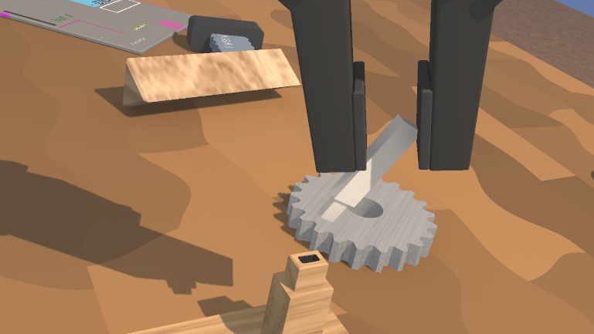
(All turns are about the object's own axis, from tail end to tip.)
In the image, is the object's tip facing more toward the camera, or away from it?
away

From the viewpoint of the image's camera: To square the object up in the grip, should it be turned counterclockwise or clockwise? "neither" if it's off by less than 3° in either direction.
clockwise

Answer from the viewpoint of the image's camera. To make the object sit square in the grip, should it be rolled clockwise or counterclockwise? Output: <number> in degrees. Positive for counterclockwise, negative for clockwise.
-33
